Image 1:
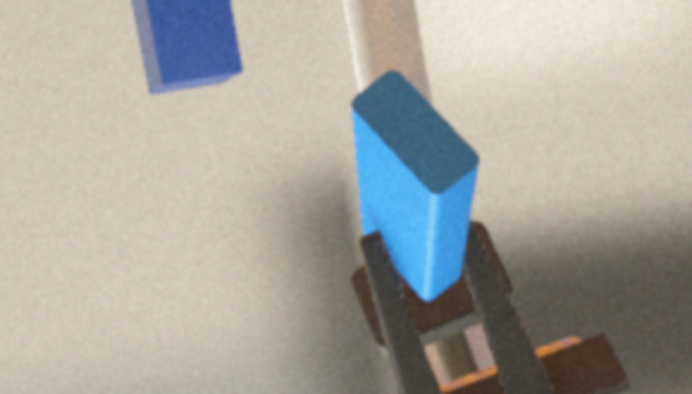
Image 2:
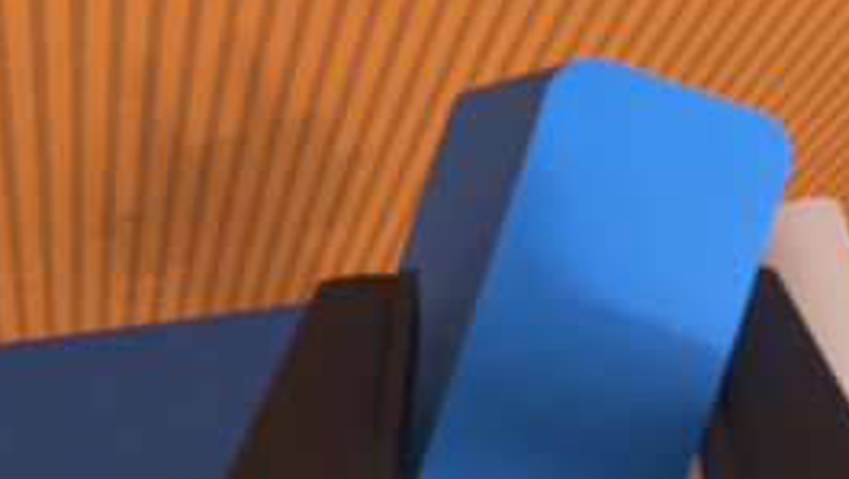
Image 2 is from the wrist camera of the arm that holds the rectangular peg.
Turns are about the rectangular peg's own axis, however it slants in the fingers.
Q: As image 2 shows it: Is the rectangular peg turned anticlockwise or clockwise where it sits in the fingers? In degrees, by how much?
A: Clockwise, 20 degrees
